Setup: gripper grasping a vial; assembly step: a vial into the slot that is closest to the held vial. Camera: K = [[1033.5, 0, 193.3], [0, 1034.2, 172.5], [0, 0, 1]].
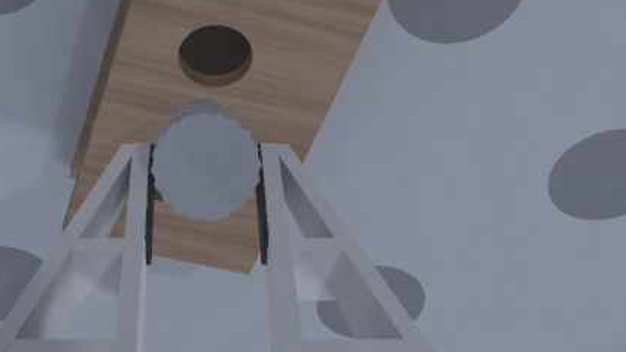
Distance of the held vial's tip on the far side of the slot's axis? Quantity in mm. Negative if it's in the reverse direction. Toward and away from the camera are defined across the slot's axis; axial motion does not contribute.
4
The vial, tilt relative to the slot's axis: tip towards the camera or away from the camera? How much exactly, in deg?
32 deg away
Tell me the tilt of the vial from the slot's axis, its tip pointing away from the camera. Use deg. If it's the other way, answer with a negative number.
32
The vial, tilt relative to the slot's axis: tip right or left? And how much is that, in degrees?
1 deg left
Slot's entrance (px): [215, 56]
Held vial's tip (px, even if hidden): [202, 131]
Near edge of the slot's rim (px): [214, 25]
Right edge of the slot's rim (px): [252, 56]
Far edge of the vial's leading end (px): [203, 161]
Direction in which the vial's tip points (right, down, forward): [0.00, -0.15, 0.99]
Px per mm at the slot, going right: 6.3
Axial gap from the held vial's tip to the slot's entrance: 14 mm
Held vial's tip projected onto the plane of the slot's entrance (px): [201, 76]
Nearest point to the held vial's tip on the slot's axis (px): [216, 111]
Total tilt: 32 deg
